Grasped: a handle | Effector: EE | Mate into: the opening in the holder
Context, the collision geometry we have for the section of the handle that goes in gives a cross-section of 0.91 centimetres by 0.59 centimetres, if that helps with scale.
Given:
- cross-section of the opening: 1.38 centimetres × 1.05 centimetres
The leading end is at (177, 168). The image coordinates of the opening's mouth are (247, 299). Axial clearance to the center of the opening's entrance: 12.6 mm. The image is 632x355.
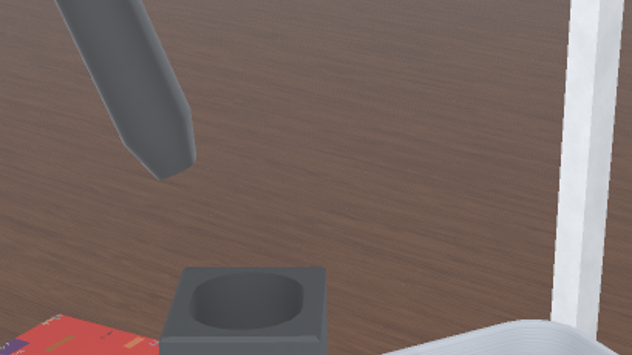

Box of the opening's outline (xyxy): [188, 272, 304, 329]
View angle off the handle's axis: 80°
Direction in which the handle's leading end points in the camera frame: [0.37, 0.85, 0.38]
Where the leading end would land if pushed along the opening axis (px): (186, 299)

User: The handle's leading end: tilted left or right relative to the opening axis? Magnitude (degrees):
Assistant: Right, 21°

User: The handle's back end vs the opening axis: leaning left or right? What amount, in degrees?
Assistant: Left, 21°

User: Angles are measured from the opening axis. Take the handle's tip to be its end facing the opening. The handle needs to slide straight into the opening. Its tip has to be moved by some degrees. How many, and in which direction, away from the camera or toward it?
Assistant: 6 degrees, away from the camera.

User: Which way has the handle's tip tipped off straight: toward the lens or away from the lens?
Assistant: Toward the lens, by 6°.

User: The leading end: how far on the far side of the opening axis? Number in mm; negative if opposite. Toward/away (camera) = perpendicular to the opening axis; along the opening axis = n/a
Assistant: 0.9

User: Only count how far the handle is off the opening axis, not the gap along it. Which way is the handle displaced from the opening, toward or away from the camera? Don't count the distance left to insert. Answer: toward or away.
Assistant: away
